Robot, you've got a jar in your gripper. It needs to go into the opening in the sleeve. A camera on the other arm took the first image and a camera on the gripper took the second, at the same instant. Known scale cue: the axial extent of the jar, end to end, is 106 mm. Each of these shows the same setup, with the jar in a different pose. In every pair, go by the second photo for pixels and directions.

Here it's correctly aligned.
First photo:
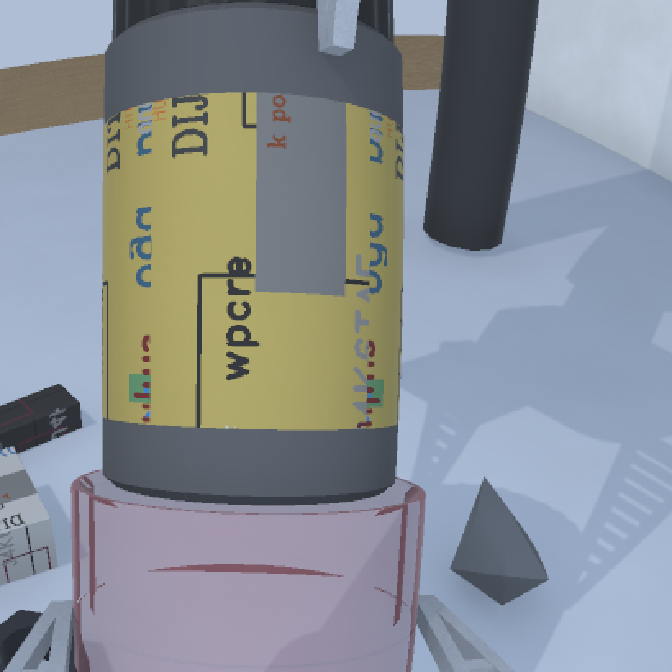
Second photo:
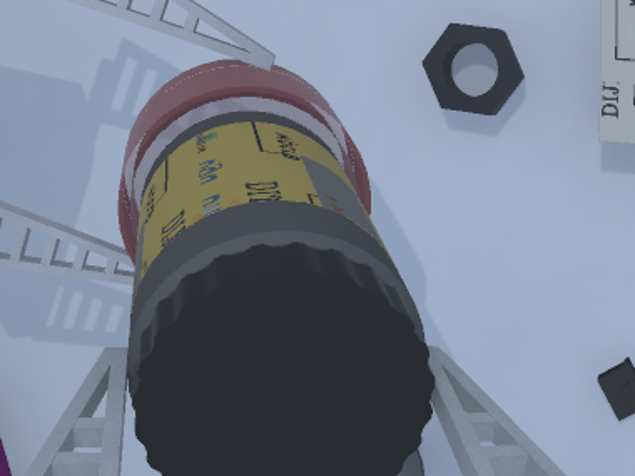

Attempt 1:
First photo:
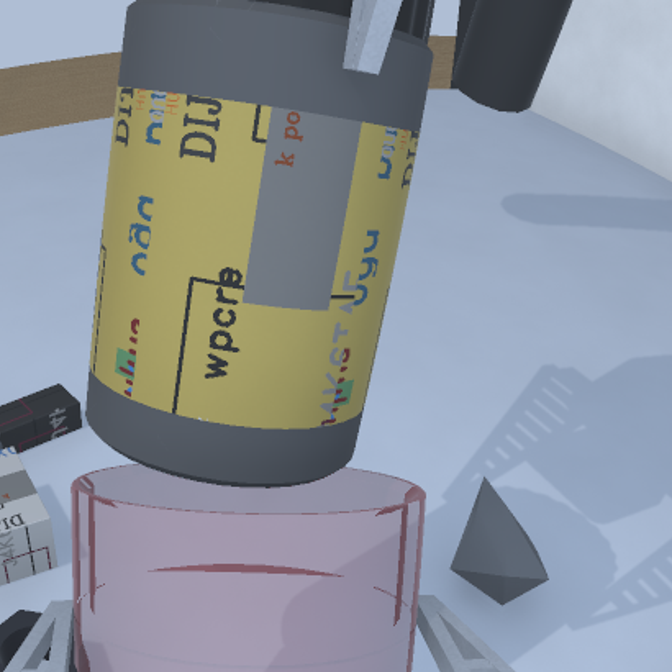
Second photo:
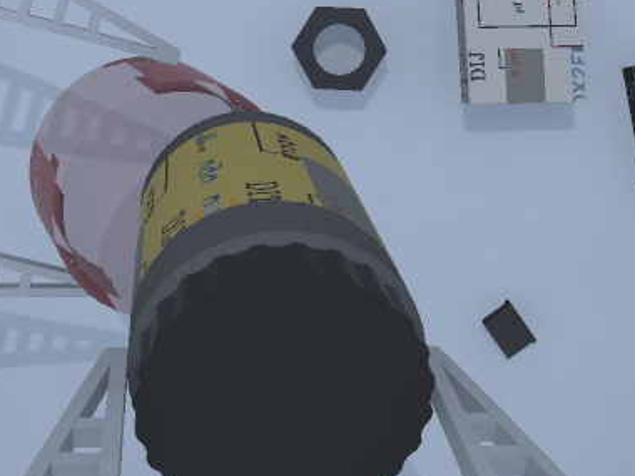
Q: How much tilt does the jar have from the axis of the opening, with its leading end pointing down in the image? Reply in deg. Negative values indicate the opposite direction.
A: 0
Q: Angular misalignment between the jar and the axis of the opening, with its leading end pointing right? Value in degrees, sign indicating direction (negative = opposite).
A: +18
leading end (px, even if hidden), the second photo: (245, 210)
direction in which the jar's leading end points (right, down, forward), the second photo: [-0.03, -0.47, 0.88]
